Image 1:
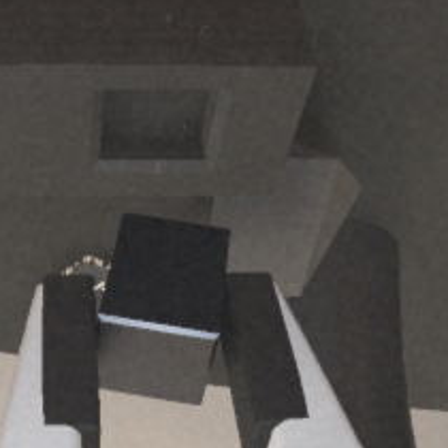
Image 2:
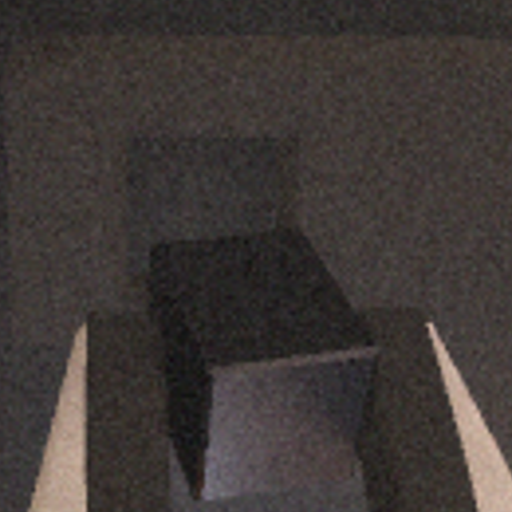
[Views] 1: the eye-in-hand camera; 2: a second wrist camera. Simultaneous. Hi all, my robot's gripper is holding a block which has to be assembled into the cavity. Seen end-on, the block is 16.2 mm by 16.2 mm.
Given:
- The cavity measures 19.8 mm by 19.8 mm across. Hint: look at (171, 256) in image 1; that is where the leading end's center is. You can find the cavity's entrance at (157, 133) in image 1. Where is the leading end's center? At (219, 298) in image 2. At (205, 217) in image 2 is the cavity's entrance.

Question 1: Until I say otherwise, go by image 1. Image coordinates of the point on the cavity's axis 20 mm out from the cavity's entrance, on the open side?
(166, 230)
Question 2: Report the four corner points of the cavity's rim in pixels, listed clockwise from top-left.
(103, 96), (221, 97), (205, 167), (99, 167)
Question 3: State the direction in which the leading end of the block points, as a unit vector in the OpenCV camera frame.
[0.21, -0.61, 0.77]
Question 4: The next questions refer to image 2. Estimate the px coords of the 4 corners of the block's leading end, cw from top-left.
(154, 245), (293, 231), (279, 346), (148, 362)
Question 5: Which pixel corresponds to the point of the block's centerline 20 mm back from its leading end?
(279, 417)
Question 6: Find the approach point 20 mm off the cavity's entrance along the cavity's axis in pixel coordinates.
(218, 266)
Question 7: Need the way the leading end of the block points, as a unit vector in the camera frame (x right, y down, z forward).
[-0.21, -0.46, 0.86]
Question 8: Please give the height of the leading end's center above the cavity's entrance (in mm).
25.8 mm
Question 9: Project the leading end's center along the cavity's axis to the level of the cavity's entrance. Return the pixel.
(203, 230)
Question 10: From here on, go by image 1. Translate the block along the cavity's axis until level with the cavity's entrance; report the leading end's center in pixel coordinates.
(160, 127)
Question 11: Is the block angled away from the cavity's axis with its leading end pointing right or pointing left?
Right
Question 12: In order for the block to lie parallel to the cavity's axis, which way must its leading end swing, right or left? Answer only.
Left
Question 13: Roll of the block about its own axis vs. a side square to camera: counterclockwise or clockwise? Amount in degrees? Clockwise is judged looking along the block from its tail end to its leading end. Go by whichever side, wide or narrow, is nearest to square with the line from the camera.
0 degrees
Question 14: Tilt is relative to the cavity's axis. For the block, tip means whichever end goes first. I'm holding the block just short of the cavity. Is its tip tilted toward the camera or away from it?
Away from the camera.
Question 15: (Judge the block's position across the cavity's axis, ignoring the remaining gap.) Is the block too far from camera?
No
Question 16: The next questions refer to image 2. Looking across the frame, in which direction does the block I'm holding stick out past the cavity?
To the left.
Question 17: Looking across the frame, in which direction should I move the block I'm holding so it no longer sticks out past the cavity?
To the right.
